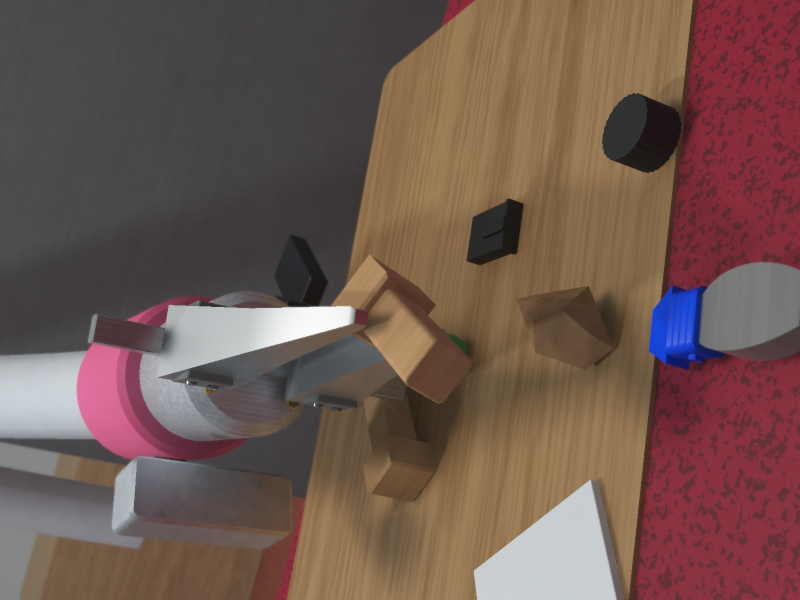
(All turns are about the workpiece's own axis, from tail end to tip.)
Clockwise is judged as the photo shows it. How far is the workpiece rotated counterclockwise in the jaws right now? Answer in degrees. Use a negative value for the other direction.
-17
